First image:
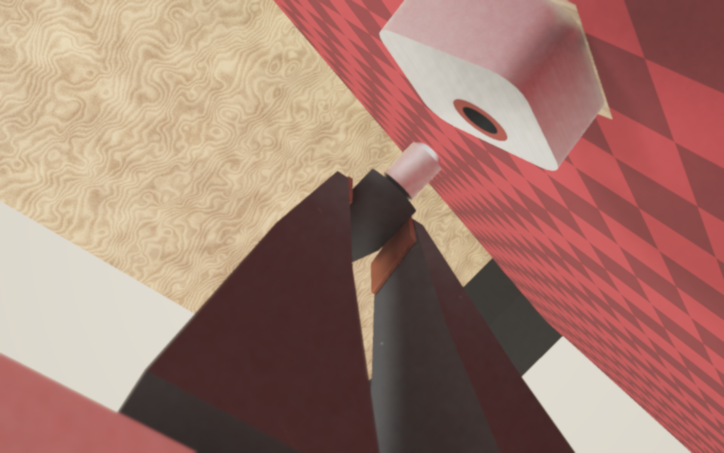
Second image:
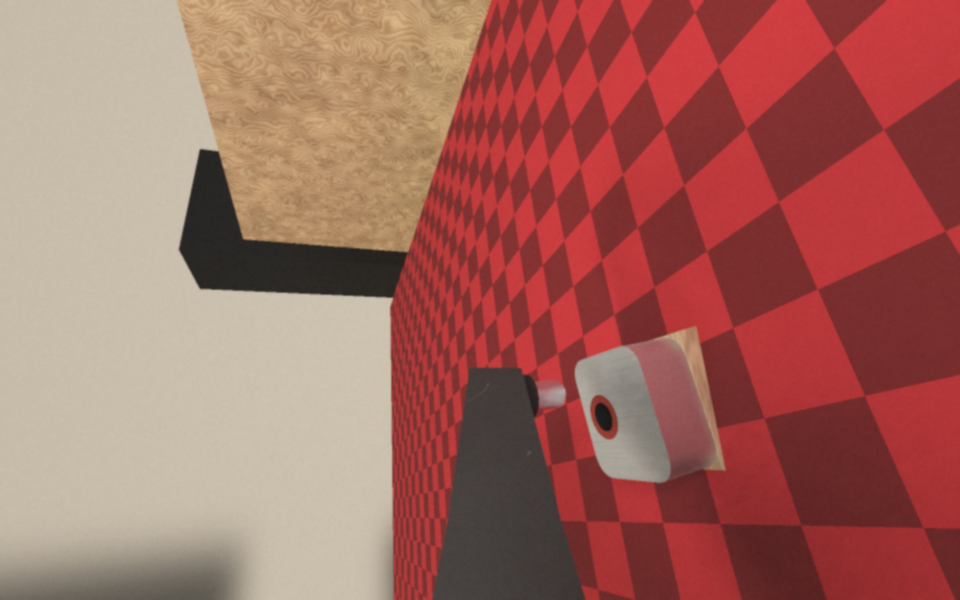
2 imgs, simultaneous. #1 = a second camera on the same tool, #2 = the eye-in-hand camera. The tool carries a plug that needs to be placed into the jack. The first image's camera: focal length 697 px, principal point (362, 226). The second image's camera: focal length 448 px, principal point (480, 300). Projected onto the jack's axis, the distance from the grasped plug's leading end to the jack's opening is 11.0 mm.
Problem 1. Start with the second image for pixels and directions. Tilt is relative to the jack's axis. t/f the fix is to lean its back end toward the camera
false

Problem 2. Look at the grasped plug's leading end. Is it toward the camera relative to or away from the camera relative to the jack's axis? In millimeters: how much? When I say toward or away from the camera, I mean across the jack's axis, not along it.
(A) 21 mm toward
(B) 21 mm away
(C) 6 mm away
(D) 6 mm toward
C

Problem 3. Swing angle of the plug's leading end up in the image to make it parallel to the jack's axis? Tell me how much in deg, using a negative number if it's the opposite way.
+6

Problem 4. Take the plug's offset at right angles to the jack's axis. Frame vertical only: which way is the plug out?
Toward the top

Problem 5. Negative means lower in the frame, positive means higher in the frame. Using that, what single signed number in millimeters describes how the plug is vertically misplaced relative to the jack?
+12 mm
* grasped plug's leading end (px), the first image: (430, 152)
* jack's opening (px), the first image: (480, 120)
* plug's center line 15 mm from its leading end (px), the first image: (391, 193)
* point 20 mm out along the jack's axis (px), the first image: (431, 184)
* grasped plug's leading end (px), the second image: (560, 393)
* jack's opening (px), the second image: (603, 417)
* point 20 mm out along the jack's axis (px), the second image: (556, 429)
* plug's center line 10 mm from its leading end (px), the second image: (537, 395)
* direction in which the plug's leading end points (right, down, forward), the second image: [0.92, 0.00, 0.38]
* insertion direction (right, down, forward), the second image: [0.92, -0.12, 0.36]
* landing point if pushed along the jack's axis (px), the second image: (585, 388)
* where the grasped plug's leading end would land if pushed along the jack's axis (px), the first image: (455, 119)
